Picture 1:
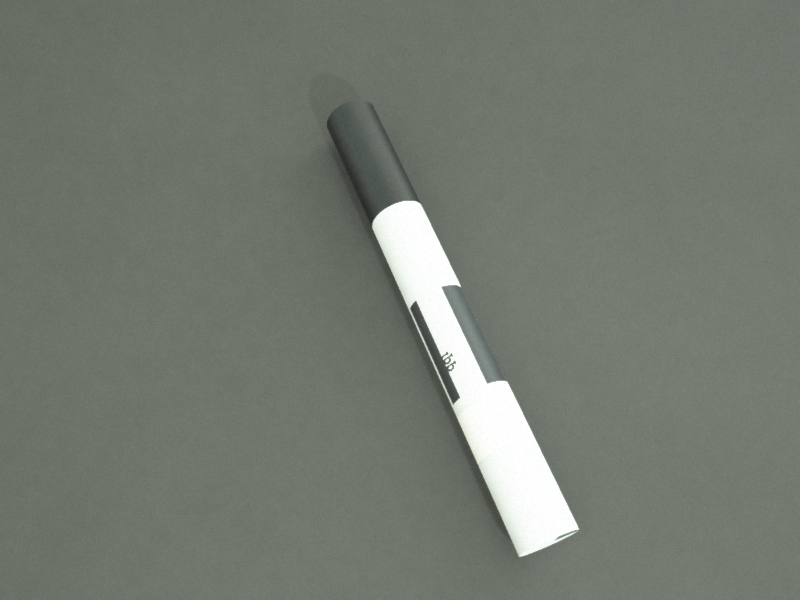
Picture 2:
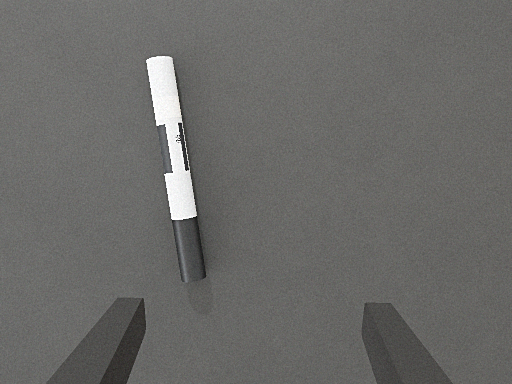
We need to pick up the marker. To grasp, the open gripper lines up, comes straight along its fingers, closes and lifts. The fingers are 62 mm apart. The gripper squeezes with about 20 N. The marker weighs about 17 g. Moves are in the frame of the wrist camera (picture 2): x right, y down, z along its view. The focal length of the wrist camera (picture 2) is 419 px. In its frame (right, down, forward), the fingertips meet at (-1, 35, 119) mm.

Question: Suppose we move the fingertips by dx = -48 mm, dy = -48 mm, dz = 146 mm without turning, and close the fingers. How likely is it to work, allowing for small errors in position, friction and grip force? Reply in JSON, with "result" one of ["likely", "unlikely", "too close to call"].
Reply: {"result": "likely"}
